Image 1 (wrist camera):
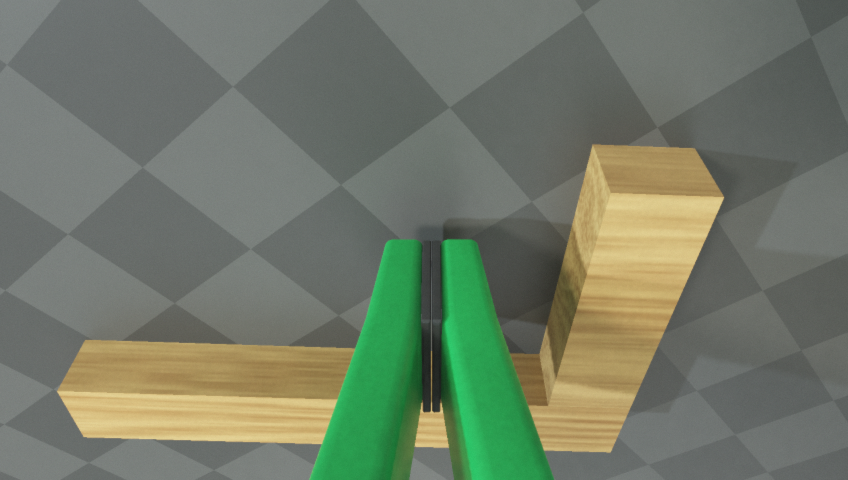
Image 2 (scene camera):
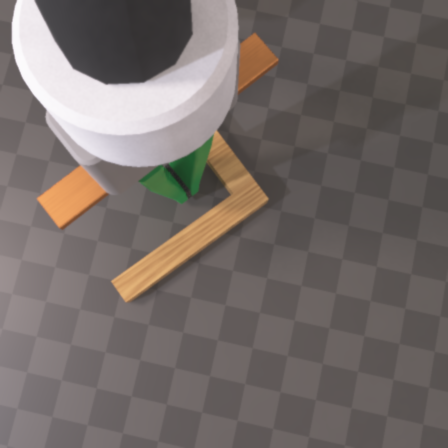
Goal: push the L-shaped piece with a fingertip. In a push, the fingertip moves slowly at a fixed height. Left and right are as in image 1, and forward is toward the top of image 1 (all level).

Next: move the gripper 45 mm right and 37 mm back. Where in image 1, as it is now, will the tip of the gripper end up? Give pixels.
[639, 411]

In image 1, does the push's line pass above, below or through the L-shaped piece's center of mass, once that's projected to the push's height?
Above it

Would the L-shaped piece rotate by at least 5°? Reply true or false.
true

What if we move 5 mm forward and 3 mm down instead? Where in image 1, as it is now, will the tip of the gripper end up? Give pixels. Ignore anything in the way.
[431, 254]

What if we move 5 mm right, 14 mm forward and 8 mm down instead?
[460, 197]
